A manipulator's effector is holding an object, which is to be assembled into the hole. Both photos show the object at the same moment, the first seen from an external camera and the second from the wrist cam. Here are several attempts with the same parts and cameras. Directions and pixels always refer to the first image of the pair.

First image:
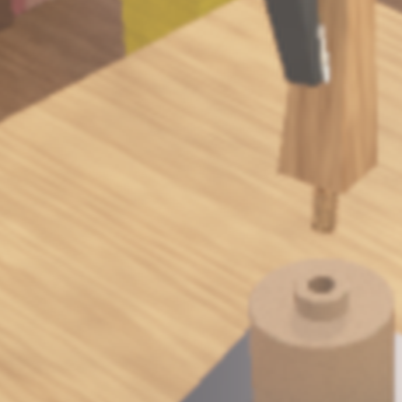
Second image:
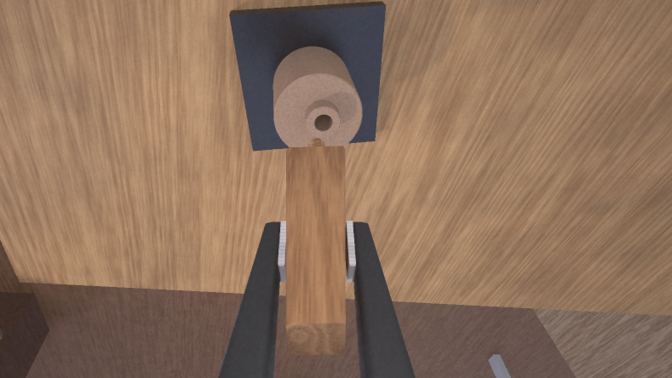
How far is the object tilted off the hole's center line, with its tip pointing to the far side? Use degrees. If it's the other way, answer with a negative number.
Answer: -4

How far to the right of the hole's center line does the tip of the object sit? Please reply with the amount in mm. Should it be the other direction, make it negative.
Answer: +1.2

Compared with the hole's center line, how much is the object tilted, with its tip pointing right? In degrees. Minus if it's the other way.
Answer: -4

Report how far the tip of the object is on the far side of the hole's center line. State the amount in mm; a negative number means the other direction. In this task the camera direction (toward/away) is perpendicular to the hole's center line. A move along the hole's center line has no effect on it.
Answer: +5.2

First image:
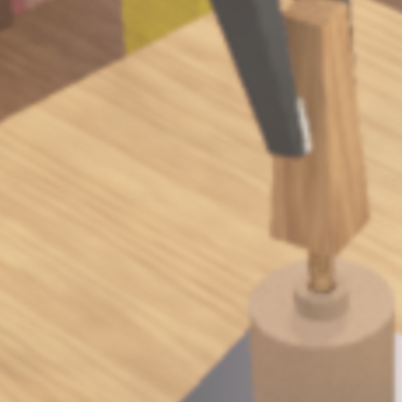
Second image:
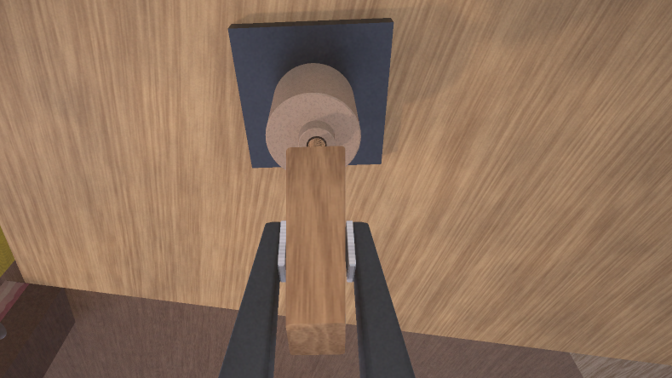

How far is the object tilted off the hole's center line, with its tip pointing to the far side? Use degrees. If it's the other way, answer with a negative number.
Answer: 0

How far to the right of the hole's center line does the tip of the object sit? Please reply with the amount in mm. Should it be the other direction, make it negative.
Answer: 0.0

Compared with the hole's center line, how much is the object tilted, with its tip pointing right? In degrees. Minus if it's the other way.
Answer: 0

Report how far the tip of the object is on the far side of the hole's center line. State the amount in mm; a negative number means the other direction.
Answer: 0.0
